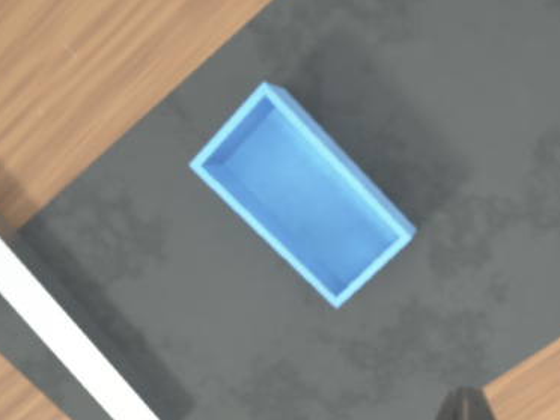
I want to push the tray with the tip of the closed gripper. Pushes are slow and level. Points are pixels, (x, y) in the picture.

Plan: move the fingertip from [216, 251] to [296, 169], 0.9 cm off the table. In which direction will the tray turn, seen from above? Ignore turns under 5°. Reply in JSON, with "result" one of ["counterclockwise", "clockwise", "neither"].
{"result": "clockwise"}
